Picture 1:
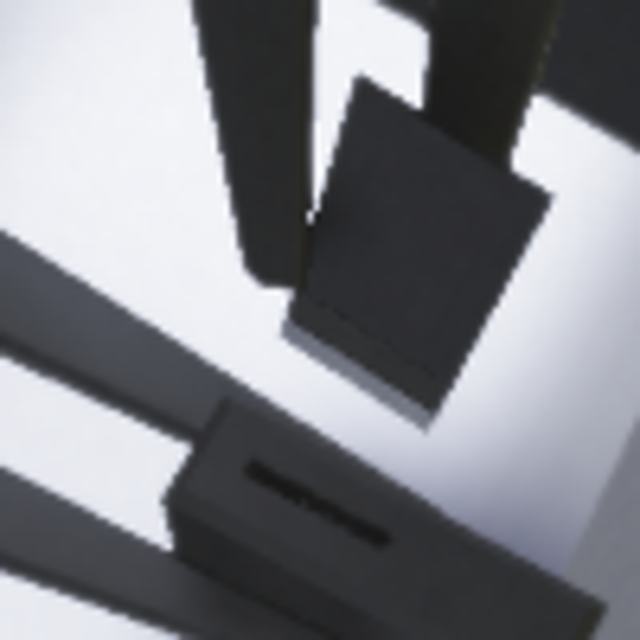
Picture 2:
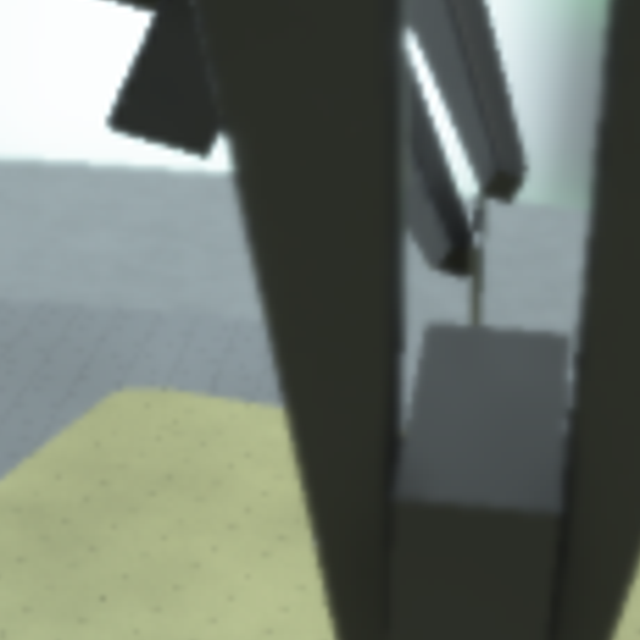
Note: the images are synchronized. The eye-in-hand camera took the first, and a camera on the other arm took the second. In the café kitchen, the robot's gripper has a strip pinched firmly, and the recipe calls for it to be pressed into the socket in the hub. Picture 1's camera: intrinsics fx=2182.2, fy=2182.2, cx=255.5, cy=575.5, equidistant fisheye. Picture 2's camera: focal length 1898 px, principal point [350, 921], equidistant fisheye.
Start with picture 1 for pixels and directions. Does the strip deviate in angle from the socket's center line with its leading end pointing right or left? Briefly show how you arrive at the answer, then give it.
Leading end at [355, 381]
30 mm back along its center line: [423, 213]
If it were straight, that would be at [362, 200]
The difference has a component of 61.3 px right
At about 17.44 px/mm, that's 61.3 / 17.44 = 3.5 mm
Its back end leans asin(3.5 / 30) = 7° that way, so its leading end points left
Answer: left
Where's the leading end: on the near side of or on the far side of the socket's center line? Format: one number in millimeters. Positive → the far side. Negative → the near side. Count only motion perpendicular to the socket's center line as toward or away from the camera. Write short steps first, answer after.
Picture 1: leading end at [355, 381], socket at [318, 504]
Picture 2: leading end at [475, 311], socket at [484, 451]
Let g be the gap along the axis, d the offset away from picture 1's camera, and s the offset to the right in picture 1
s ≈ 2.7 mm
In picture 1 it looks 8.6 mm out along the axis: 0.29 g + 0.96 d - 0.02 s = 8.6
In picture 2 it looks 12.3 mm out along the axis: 0.54 g + 0.37 d - 0.76 s = 12.3
Solving: g = 25.7 mm, d = 1.2 mm
Answer: 1.2
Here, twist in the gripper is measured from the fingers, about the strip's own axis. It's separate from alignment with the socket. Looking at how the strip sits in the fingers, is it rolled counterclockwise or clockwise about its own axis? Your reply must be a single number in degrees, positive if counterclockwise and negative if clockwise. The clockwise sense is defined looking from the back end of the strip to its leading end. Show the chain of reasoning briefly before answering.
Across its leading end, its midline runs from [281, 333] to [430, 429]
Square in the fingers, that would run from [267, 369] to [443, 392]
So it's rolled about 27° clockwise
Answer: -27
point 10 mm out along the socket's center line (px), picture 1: [318, 466]
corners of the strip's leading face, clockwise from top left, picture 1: [284, 328], [433, 425], [427, 434], [278, 337]
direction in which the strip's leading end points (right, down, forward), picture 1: [-0.09, 0.24, 0.97]
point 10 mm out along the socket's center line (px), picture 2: [492, 386]
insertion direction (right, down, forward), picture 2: [-0.12, 0.72, -0.68]
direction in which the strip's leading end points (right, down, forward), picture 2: [-0.08, 0.65, -0.76]
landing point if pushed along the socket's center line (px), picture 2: [453, 468]
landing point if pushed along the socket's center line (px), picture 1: [351, 491]
